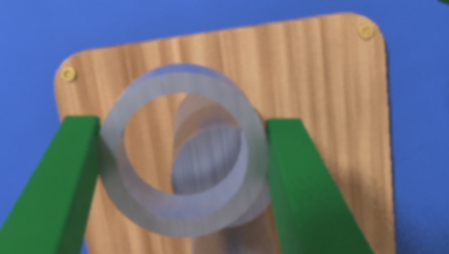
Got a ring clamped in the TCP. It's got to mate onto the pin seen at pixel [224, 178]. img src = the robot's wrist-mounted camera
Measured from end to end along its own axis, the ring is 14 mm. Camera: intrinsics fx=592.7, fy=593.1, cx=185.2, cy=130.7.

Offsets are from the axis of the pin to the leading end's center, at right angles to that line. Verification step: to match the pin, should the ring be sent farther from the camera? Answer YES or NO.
YES
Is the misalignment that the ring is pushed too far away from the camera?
No
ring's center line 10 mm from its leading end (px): (182, 152)
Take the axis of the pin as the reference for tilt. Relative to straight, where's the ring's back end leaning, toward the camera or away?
It's leaning toward the camera.
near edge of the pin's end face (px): (220, 127)
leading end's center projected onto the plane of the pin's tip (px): (183, 133)
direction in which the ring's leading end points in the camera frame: [0.01, -0.23, 0.97]
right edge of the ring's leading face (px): (259, 133)
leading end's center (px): (183, 139)
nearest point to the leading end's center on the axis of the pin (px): (225, 186)
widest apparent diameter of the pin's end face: 107 px
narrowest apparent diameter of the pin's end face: 100 px
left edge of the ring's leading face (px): (107, 146)
